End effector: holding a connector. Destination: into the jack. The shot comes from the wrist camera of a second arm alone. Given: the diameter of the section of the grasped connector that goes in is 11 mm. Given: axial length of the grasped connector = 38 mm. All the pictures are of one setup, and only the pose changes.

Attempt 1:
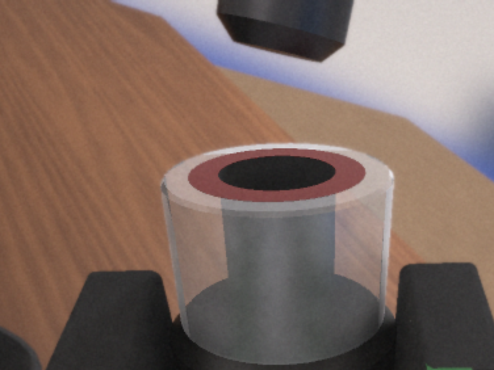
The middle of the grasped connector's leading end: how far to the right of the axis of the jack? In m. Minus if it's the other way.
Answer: 0.0005
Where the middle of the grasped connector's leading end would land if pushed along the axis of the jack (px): [282, 176]

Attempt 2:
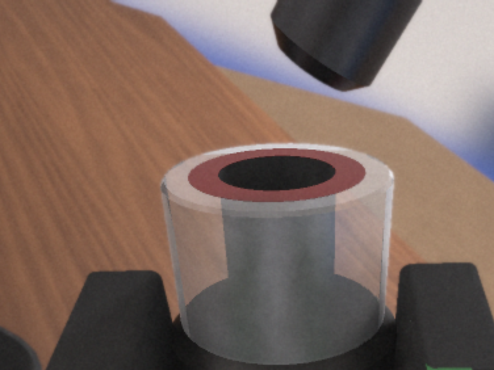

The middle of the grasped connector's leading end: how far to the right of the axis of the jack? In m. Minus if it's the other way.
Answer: 0.0037
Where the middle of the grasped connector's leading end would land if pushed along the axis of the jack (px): [313, 159]

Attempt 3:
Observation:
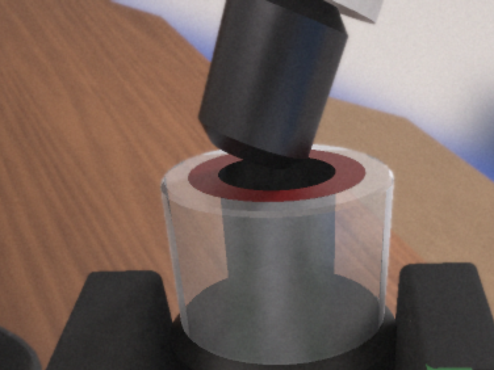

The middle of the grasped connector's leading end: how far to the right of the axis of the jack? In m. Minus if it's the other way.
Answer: -0.0026
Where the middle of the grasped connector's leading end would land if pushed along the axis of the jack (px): [250, 170]

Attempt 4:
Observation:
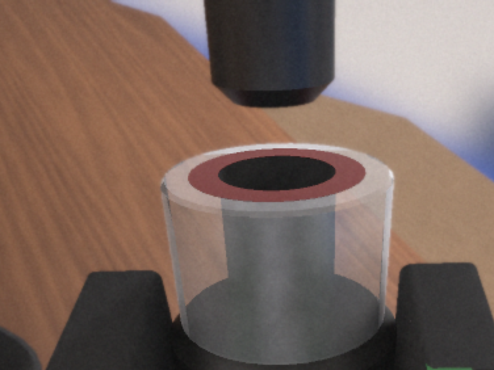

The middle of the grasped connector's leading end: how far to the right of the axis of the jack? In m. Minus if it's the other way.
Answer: 0.0000
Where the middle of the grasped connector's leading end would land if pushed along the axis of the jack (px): [277, 172]

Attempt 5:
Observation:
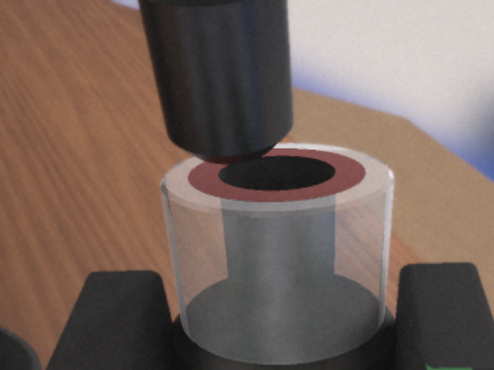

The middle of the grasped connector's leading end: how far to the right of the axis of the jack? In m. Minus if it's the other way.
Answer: -0.0039
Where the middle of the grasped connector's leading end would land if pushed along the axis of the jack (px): [236, 185]

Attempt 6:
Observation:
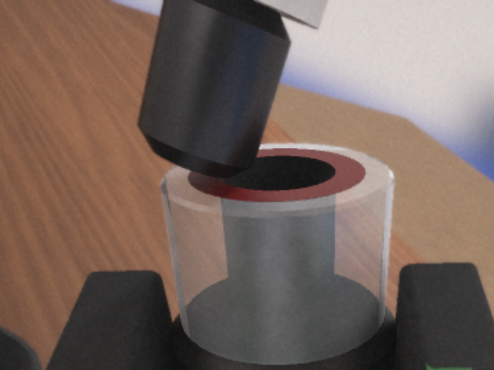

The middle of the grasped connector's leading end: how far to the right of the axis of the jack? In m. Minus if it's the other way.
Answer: -0.0079
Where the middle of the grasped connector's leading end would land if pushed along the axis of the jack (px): [194, 179]

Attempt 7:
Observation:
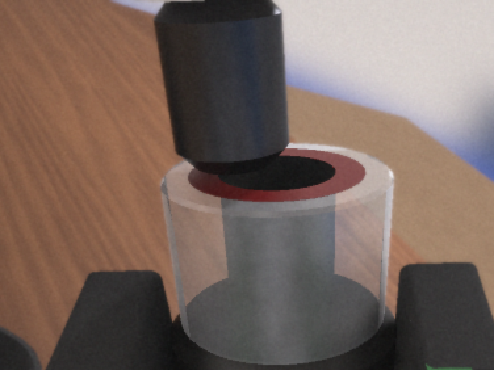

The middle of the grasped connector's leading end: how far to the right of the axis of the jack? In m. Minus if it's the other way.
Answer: -0.0041
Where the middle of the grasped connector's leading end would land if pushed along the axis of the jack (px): [235, 170]

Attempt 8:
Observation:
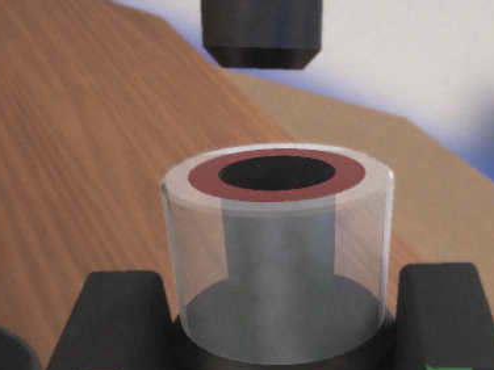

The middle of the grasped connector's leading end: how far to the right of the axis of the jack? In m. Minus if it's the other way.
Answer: -0.0009
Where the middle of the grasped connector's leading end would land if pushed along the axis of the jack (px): [267, 161]
